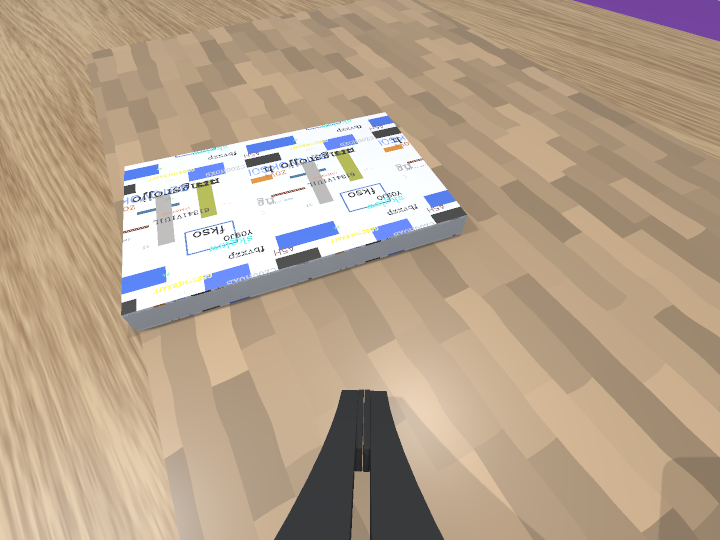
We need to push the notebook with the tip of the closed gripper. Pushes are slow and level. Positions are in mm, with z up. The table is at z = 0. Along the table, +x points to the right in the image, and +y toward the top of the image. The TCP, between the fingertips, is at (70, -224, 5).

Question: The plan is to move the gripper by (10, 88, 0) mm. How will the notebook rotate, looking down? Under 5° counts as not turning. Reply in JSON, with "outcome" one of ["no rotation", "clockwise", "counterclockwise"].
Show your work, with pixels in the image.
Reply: The push goes from (364, 399) to (383, 207).
In the image, it goes mostly up.
The center of mass is at (287, 199).
The push's line passes right of the center of mass.
Pushing up, right of the center of mass, turns it counterclockwise.
Answer: {"outcome": "counterclockwise"}

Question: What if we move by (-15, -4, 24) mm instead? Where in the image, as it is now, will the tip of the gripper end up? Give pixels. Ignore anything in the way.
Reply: (308, 384)

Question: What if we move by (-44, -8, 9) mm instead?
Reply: (210, 417)
